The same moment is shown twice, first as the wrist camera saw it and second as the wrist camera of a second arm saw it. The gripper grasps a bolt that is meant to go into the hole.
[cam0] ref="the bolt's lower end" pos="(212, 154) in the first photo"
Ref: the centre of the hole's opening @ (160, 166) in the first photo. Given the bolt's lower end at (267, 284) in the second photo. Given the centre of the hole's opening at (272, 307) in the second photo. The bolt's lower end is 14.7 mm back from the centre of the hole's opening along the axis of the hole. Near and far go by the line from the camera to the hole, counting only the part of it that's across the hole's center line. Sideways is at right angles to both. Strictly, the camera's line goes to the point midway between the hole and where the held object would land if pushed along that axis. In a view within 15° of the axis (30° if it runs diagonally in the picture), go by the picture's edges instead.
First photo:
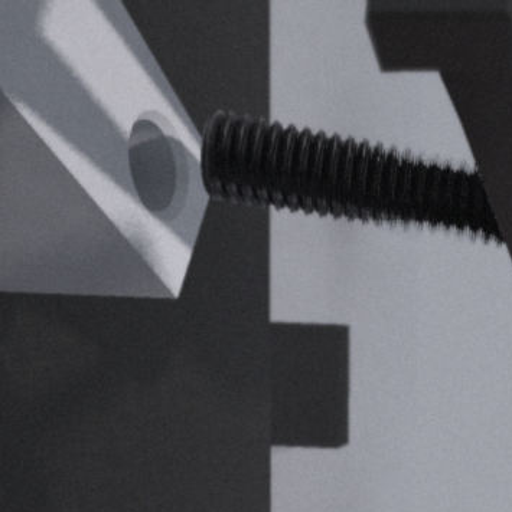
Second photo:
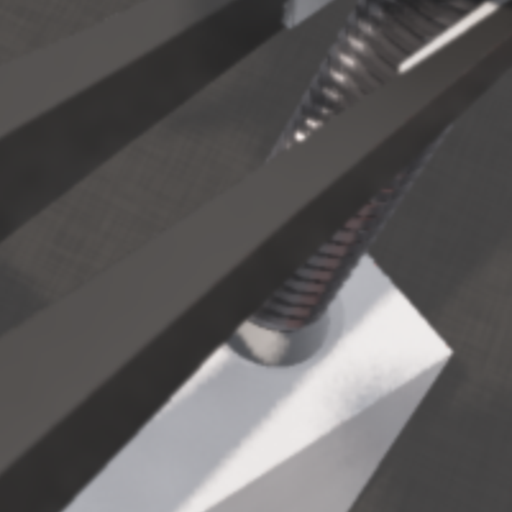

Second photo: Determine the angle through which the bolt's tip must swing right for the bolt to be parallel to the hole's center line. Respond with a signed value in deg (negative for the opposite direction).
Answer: 6

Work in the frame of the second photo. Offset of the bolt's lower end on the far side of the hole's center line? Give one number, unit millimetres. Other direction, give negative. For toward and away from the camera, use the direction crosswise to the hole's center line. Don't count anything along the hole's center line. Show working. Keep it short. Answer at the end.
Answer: The second photo: tip at (267, 284), hole at (272, 307)
The first photo: tip at (212, 154), hole at (160, 166)
Let g be the gap along the axis, d the offset away from the second photo's camera, and s the offset to the right in the second photo
s ≈ -2.1 mm
In the second photo it looks 3.1 mm out along the axis: 0.5 g + 0.86 d + 0.01 s = 3.1
In the first photo it looks 10.7 mm out along the axis: 0.87 g + 0.48 d - 0.09 s = 10.7
Solving: g = 14.8 mm, d = -5.0 mm
Answer: -5.0

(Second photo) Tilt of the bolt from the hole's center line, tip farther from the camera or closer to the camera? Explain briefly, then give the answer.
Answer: If it were straight, the bolt would be seen about 31° from end-on
It's seen about 43° from end-on
Its back end leans 43 - 31 = 12° farther from the camera, so its tip points closer to the camera
Answer: Closer

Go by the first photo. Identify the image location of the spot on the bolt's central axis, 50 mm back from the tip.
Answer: (437, 195)

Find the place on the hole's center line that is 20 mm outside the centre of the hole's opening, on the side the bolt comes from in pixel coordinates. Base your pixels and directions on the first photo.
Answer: (246, 169)

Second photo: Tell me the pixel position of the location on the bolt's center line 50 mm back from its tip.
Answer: (399, 73)

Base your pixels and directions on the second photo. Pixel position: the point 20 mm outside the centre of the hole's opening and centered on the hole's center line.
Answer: (297, 249)

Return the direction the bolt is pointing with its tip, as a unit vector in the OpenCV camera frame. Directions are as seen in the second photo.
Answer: [-0.22, 0.66, 0.72]

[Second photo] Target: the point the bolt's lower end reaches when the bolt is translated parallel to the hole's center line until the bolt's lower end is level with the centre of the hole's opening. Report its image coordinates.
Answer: (250, 325)

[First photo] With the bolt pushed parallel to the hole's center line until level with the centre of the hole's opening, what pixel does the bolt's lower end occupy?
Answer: (147, 152)

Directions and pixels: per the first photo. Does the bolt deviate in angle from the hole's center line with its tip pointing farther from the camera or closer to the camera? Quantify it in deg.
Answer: Closer, 11 degrees

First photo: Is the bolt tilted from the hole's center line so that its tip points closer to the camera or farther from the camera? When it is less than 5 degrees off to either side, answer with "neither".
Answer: Closer
